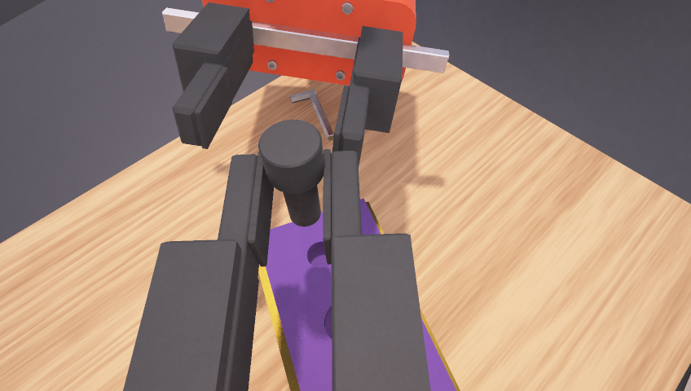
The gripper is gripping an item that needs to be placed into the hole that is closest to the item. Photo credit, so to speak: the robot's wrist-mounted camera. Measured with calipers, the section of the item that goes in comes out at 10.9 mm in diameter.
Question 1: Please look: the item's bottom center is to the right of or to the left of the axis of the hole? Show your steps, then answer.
Bottom at (305, 212), hole at (321, 254)
Gap along the axis ≈ 30.9 mm
Pushed straight in, it lands at (313, 251)
Its miss has a component of 6.9 px to the left
Scale that way ≈ 2.45 px/mm
Offset = 6.9 / 2.45 = 2.8 mm
=> left
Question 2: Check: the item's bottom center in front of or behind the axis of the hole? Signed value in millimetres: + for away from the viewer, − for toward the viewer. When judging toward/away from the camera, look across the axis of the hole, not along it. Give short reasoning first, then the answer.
Bottom at (305, 212), hole at (321, 254)
Gap along the axis ≈ 30.9 mm
Pushed straight in, it lands at (313, 251)
Its miss has a component of 4.6 px away from the viewer
Scale that way ≈ 2.22 px/mm
Offset = 4.6 / 2.22 = 2.1 mm
=> 2.1
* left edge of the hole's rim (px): (307, 257)
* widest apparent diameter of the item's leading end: 32 px
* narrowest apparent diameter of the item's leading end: 27 px
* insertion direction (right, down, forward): [0.02, 0.55, 0.84]
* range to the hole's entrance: 16.2 cm
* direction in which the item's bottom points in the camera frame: [0.02, 0.55, 0.84]
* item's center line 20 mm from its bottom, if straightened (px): (297, 179)
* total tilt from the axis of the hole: 0°
